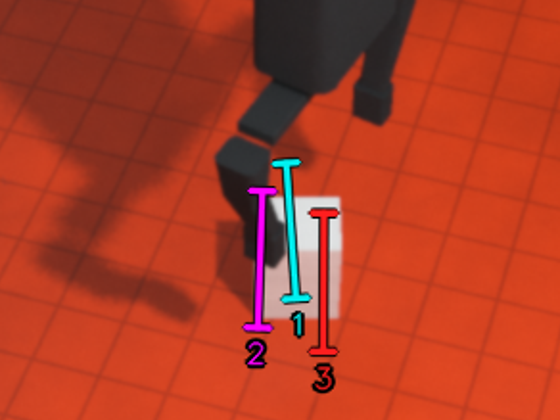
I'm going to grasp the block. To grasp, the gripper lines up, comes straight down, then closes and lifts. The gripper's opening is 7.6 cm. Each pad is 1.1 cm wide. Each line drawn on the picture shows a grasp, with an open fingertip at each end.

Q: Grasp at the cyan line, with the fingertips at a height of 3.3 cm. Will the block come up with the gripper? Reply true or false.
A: true
